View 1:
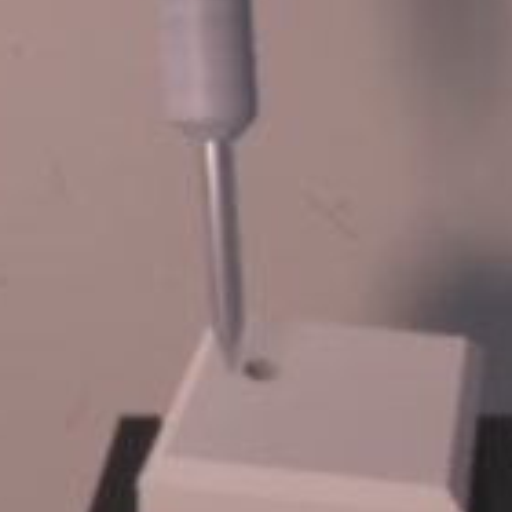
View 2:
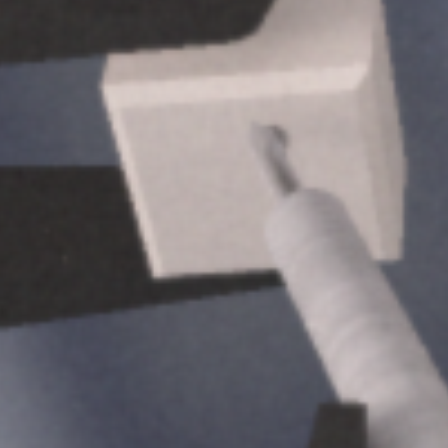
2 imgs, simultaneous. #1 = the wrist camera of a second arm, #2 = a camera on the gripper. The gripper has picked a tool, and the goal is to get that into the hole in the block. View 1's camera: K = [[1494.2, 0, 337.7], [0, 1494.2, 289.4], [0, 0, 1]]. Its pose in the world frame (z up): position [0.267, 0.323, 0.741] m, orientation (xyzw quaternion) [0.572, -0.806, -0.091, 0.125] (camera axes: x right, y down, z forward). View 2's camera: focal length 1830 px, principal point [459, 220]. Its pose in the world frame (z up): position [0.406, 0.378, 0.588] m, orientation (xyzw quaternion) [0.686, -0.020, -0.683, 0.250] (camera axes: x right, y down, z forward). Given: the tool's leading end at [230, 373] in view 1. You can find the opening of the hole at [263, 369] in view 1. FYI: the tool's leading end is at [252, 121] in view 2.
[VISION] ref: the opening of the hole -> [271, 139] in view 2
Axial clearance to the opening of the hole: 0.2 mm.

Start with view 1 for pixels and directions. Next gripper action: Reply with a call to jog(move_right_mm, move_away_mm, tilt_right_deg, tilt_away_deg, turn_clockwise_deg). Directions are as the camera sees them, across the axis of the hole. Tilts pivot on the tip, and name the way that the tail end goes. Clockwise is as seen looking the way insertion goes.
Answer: jog(3.0, 1.0, 4, -21, 0)
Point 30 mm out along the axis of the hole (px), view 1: [268, 53]
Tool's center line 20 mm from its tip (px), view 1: [215, 150]
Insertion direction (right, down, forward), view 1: [-0.04, 0.88, 0.47]
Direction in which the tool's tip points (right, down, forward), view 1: [0.06, 0.99, 0.13]
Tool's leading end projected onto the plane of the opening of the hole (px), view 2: [252, 120]
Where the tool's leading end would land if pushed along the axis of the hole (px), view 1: [230, 375]
